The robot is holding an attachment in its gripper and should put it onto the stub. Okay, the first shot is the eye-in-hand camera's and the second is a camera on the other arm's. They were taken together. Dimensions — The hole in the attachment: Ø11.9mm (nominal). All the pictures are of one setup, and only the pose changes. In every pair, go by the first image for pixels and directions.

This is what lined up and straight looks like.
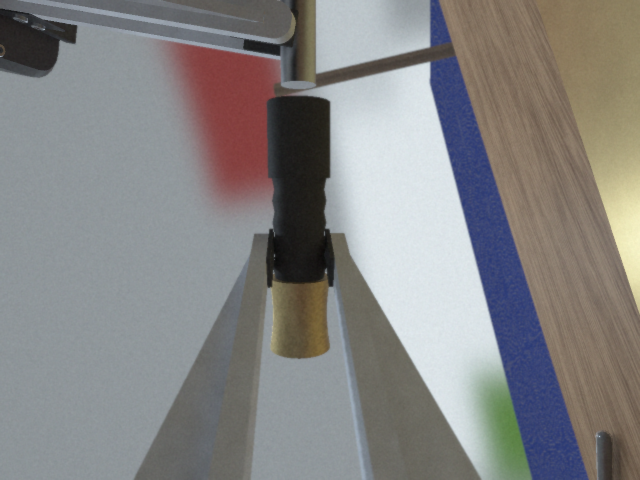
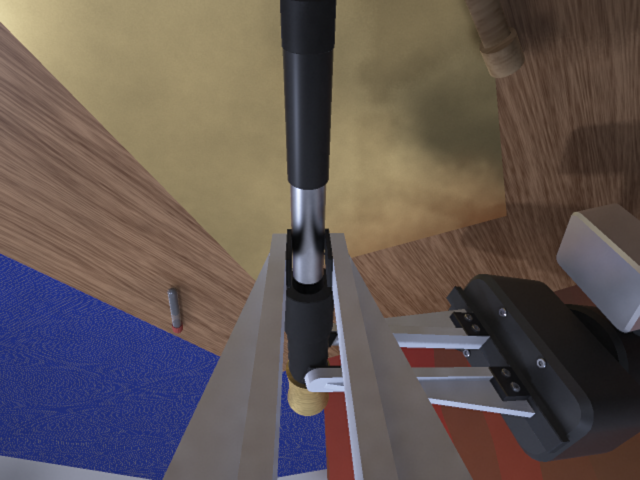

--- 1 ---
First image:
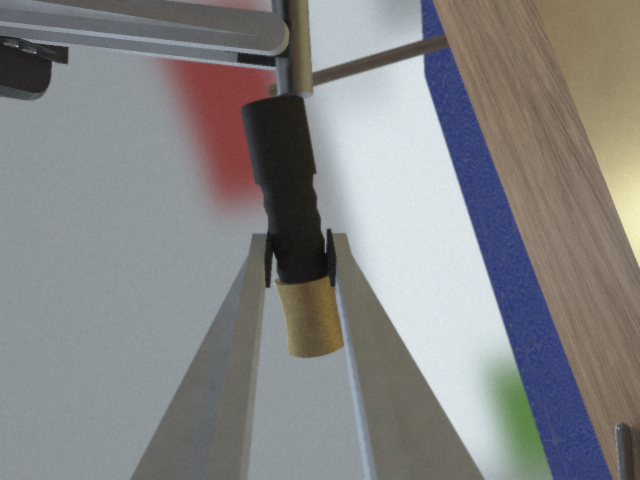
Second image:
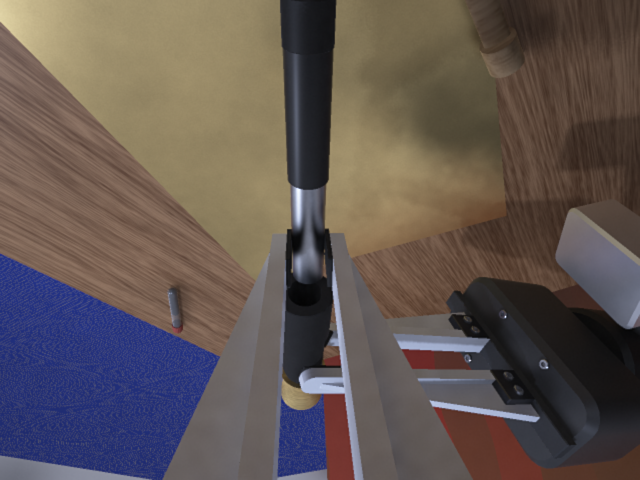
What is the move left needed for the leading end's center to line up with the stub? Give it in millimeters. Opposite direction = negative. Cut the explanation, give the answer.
-7.4

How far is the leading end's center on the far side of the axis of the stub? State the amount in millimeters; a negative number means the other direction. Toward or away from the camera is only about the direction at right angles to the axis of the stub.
+3.0

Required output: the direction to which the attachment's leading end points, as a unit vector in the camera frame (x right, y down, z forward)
[-0.18, -0.97, -0.14]

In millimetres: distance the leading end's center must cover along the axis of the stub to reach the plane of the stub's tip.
1.5 mm

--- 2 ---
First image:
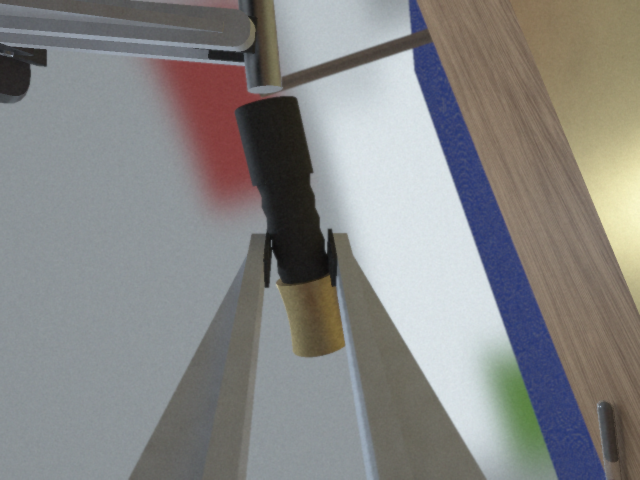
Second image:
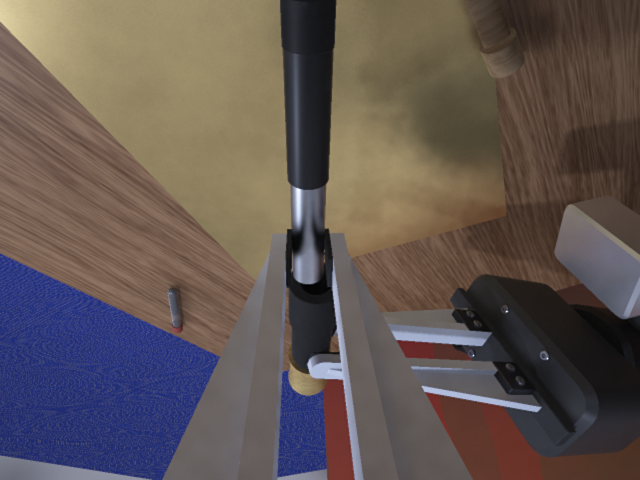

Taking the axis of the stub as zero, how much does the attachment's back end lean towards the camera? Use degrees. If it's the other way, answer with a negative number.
0

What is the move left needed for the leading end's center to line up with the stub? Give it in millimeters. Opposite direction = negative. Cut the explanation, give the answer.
-0.3

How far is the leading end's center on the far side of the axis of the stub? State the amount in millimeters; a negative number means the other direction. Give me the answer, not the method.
-2.9

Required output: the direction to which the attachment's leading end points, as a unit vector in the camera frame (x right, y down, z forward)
[-0.22, -0.96, -0.16]

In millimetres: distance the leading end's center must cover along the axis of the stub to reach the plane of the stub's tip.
5.1 mm

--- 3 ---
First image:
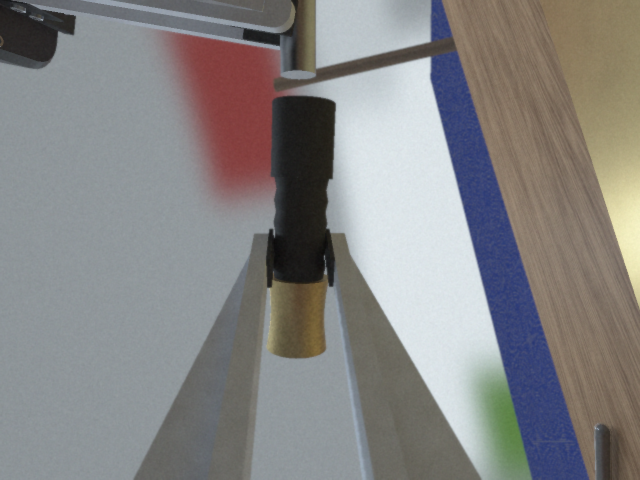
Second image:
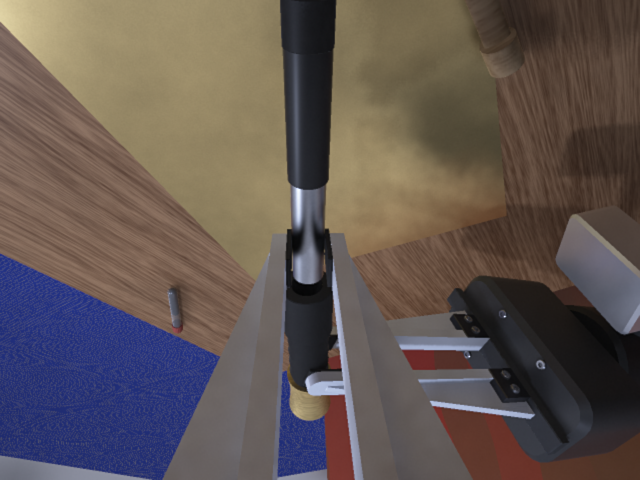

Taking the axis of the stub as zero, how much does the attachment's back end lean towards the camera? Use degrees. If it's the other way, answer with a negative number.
+1

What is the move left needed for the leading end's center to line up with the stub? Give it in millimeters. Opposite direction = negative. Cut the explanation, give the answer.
+1.8

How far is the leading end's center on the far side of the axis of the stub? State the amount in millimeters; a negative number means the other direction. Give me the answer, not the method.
+0.1

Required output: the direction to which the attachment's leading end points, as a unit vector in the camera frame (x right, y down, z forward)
[0.04, -0.99, -0.13]

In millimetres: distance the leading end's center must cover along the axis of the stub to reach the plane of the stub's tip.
8.0 mm
